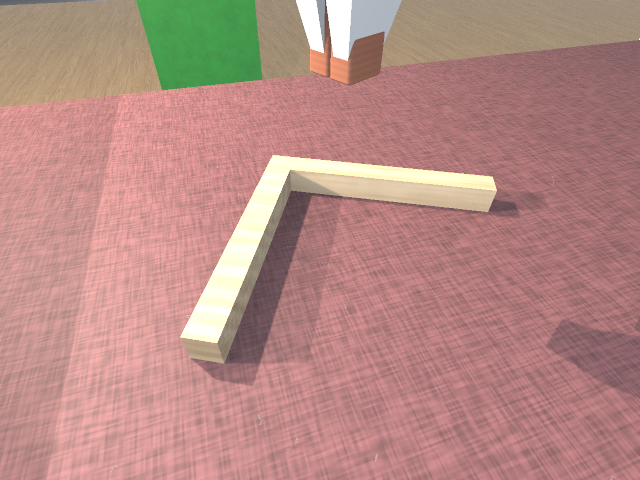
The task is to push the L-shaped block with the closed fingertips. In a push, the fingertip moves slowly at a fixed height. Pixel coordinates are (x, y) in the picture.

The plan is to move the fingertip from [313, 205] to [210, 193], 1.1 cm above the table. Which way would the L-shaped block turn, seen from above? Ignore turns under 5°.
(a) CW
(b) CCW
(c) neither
c
